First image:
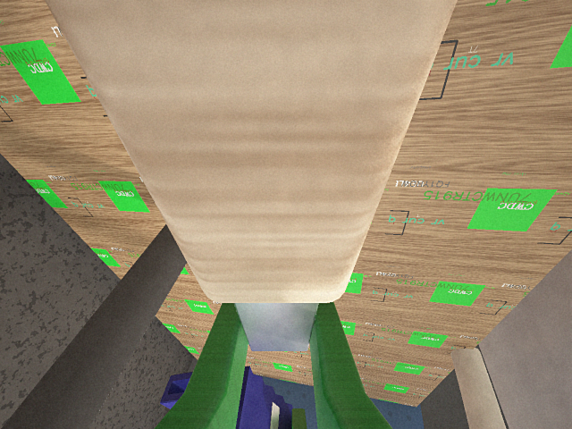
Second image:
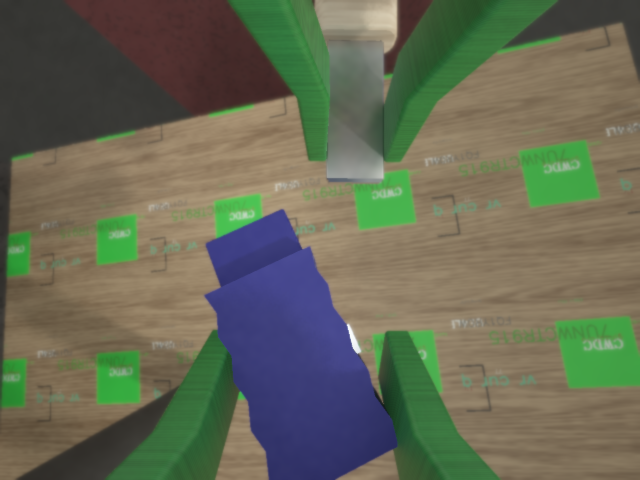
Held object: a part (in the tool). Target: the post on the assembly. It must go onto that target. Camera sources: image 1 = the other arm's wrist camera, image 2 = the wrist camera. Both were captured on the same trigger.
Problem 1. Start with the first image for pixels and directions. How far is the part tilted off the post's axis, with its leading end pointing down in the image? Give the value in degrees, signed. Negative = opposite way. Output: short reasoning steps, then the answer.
Leading end at (190, 384)
30 mm back along its center line: (240, 419)
If it were straight, that would be at (211, 398)
The difference has a component of 22.3 px down in the image
At about 3.37 px/mm, that's 22.3 / 3.37 = 6.6 mm
Its rear end leans asin(6.6 / 30) = 13° that way, so its leading end points up in the image
=> -13
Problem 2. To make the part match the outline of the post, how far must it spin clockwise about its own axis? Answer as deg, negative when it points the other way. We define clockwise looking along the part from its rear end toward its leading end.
+1
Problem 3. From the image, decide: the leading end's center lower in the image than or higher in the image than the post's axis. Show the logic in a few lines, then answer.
Leading end at (190, 384), post at (279, 345)
Gap along the axis ≈ 13.9 mm
Pushed straight on, it lands at (174, 375)
Its miss has a component of 30.7 px down in the image
Scale that way ≈ 4.18 px/mm
Offset = 30.7 / 4.18 = 7.3 mm
=> lower
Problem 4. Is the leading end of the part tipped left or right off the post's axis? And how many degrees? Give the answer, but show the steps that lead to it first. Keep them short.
Leading end at (190, 384)
30 mm back along its center line: (240, 419)
If it were straight, that would be at (211, 398)
The difference has a component of 33.5 px right
At about 2.63 px/mm, that's 33.5 / 2.63 = 12.7 mm
Its rear end leans asin(12.7 / 30) = 25° that way, so its leading end points left
=> left, 25°
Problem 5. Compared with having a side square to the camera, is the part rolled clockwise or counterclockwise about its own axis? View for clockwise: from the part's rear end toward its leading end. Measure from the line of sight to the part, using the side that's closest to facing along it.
clockwise
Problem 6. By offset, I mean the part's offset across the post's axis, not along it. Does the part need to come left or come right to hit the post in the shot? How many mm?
Right, 27.5 mm
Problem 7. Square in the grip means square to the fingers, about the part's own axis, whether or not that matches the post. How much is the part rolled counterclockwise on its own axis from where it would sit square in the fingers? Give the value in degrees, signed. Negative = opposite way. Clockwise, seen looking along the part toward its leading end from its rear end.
+3
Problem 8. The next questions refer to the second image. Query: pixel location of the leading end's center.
(248, 229)
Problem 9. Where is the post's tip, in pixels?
(354, 183)
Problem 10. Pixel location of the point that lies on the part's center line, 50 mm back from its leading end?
(335, 438)
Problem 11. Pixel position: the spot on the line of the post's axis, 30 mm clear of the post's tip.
(354, 290)
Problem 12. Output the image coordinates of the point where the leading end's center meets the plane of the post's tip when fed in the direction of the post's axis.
(249, 174)
